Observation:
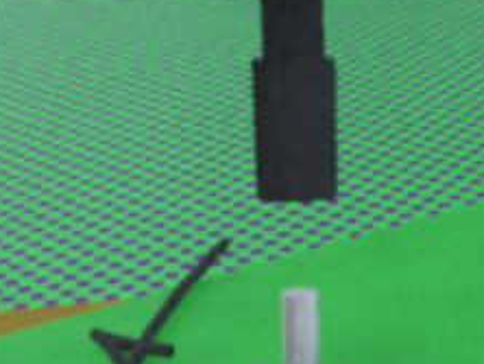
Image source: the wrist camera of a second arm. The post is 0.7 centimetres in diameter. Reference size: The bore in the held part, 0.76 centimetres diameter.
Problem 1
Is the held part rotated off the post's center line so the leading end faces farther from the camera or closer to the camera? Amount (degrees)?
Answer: 0°
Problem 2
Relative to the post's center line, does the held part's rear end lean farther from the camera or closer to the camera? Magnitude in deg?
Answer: 0°
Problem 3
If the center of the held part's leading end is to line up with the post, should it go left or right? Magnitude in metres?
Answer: 0.0000 m
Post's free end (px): (299, 292)
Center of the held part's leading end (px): (297, 197)
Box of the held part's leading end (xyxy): [256, 192, 338, 203]
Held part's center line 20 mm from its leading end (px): (294, 83)
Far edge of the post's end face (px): (299, 288)
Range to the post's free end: 18.9 cm
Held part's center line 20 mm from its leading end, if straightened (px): (294, 83)
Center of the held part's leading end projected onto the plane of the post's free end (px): (299, 292)
